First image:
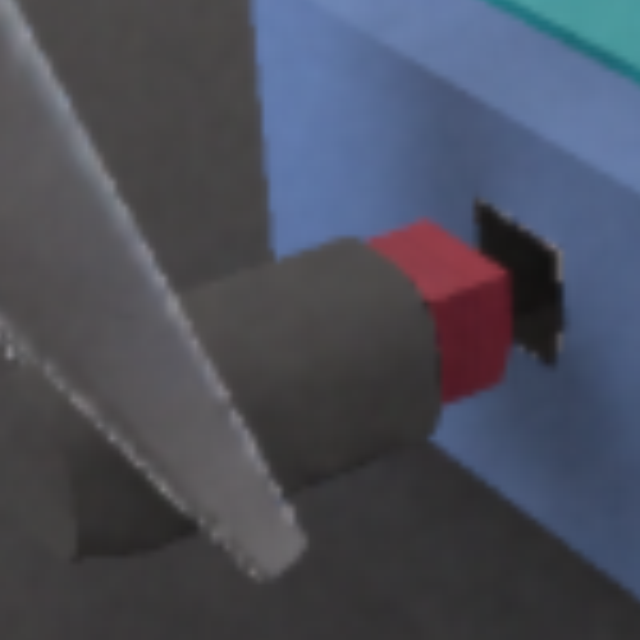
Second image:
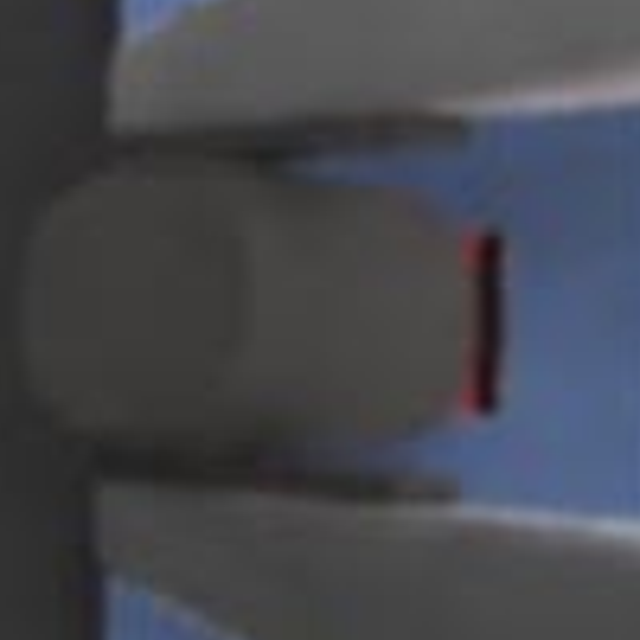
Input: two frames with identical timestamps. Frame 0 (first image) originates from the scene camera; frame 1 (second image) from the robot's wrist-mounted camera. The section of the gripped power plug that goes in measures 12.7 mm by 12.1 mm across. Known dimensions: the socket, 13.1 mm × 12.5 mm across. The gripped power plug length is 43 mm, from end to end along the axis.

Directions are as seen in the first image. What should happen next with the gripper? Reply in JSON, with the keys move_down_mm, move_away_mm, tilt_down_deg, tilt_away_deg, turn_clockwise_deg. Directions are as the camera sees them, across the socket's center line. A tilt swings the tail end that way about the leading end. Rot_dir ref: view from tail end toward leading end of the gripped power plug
{"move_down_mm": 0.0, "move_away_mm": 0.0, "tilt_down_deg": 0, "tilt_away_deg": 0, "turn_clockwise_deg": 0}

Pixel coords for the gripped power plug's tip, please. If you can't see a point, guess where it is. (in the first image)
(472, 304)

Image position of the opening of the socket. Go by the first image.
(520, 286)

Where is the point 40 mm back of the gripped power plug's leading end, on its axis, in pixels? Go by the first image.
(67, 458)

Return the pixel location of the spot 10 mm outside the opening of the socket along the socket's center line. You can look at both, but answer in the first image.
(427, 321)

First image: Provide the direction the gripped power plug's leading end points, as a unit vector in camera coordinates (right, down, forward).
[0.80, -0.29, 0.52]

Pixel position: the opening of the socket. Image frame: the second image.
(417, 322)

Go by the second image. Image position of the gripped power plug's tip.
(393, 321)

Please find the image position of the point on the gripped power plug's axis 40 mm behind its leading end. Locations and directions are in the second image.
(156, 306)

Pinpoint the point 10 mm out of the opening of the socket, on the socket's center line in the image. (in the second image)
(370, 319)

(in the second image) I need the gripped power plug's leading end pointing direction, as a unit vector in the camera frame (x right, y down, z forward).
[0.54, 0.00, 0.84]

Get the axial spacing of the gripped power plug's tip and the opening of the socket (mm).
5.2 mm

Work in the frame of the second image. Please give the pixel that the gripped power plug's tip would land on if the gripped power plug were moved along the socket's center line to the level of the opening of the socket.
(417, 322)

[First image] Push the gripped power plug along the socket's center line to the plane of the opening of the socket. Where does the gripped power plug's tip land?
(520, 286)
